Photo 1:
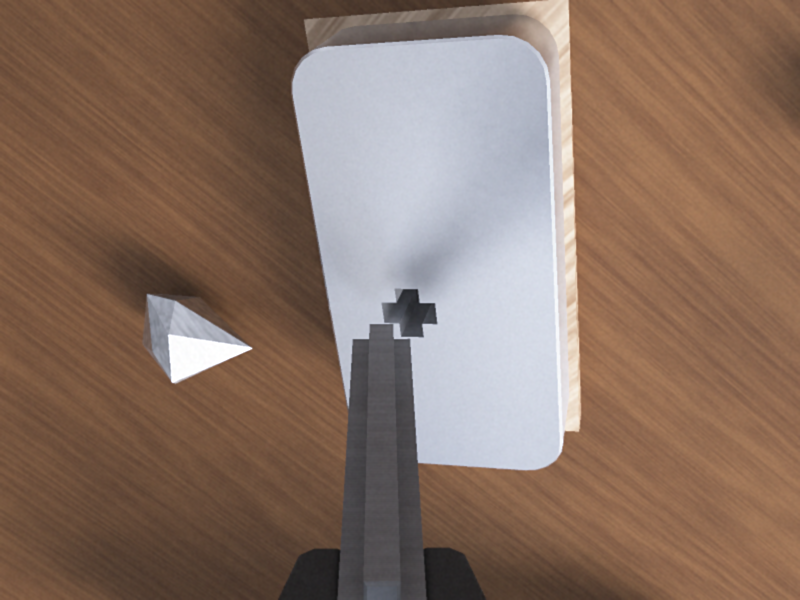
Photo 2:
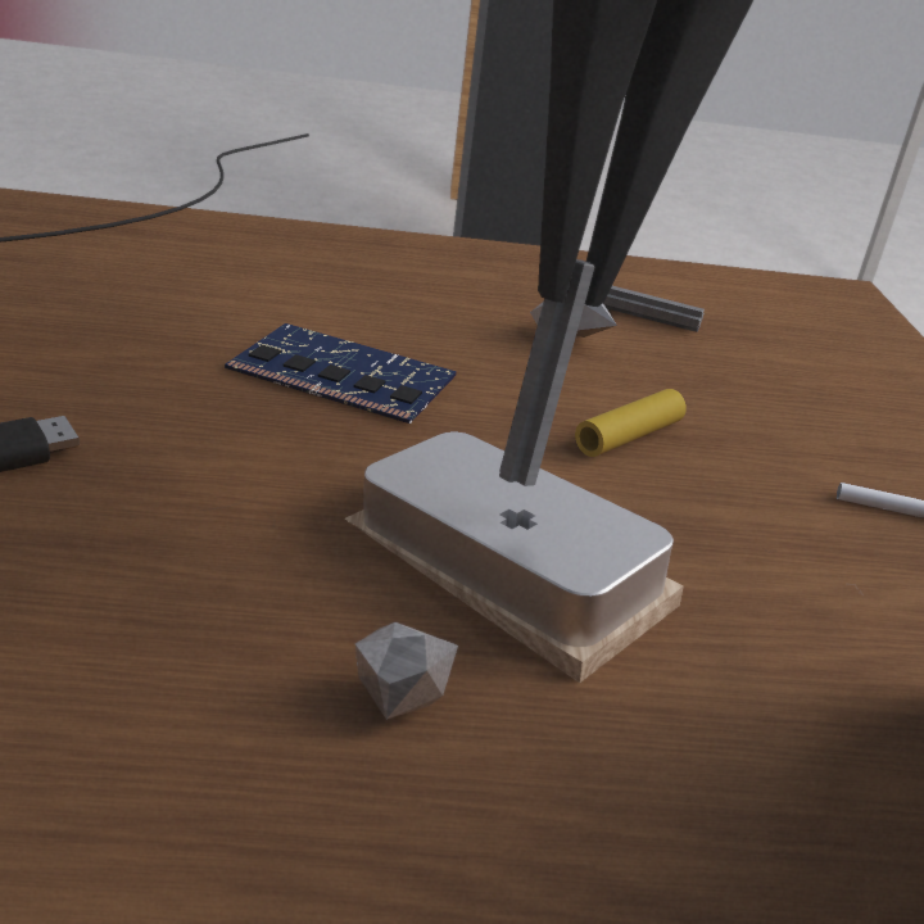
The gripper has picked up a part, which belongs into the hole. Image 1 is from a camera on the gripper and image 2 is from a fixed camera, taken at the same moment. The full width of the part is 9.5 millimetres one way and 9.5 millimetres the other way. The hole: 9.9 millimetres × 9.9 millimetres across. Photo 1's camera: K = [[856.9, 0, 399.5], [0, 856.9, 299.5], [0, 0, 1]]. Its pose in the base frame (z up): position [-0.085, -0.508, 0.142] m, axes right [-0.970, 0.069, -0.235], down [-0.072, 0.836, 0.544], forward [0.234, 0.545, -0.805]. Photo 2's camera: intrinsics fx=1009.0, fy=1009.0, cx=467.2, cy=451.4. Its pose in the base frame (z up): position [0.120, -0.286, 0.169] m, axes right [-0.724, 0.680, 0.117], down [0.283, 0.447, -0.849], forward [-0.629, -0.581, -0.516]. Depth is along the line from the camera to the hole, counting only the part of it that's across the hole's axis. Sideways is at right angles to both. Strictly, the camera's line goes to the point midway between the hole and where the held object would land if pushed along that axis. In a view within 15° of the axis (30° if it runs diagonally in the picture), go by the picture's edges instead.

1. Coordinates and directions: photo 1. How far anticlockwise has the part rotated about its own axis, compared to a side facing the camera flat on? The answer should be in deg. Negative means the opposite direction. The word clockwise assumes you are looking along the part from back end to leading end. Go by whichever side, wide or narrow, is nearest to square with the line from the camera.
0
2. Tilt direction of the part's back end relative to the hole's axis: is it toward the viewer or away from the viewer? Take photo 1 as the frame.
Toward
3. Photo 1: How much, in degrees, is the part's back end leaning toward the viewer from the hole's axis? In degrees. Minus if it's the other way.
8
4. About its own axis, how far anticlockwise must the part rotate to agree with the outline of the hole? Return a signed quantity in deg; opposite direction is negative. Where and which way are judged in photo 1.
7
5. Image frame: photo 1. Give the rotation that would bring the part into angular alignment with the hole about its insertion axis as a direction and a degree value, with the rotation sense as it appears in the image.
anticlockwise 7 deg
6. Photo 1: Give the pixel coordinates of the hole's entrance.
(409, 313)
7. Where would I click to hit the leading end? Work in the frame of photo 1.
(381, 347)
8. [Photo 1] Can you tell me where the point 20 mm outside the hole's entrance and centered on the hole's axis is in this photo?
(379, 375)
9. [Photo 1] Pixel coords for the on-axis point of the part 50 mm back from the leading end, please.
(381, 568)
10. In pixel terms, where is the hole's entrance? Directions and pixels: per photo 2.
(518, 519)
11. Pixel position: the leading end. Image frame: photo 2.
(516, 479)
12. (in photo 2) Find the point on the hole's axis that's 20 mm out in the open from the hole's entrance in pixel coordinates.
(524, 452)
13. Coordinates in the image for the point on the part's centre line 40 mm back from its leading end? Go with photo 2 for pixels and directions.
(557, 328)
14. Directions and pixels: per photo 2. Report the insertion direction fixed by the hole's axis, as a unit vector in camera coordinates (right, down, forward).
[-0.06, 0.88, 0.47]
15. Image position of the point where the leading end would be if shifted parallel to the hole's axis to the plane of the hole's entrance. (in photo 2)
(512, 520)
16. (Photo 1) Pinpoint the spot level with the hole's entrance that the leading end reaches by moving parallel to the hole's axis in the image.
(399, 311)
